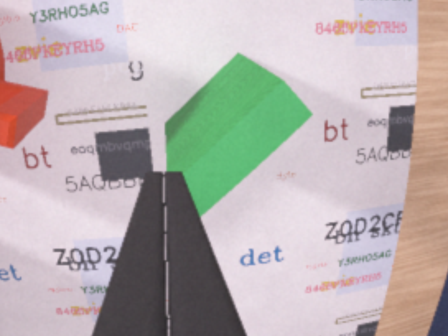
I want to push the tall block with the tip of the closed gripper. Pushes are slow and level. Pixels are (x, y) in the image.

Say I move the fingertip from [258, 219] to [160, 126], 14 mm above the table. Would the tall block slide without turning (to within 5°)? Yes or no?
No
